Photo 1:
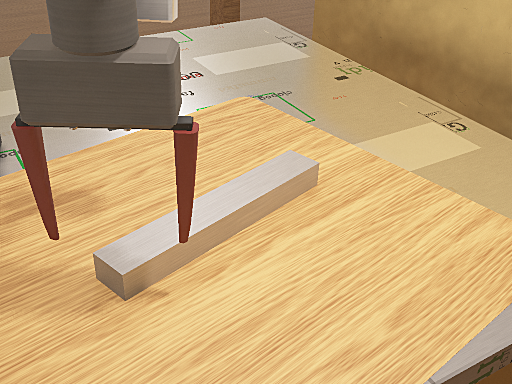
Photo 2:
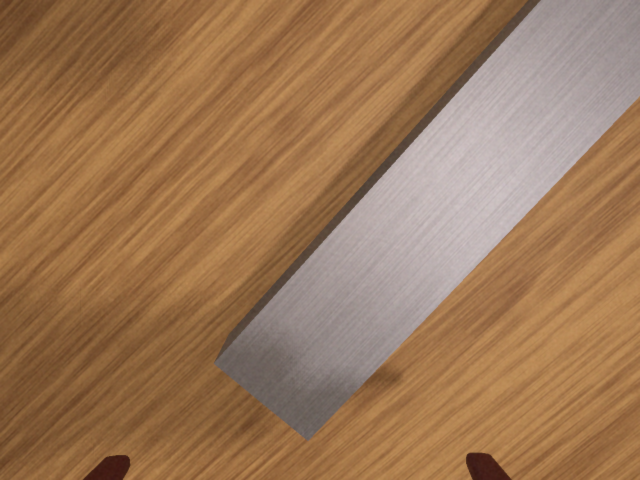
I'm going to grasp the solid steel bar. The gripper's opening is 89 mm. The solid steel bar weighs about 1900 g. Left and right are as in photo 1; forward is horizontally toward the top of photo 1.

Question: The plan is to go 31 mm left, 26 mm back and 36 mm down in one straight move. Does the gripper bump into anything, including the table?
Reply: No
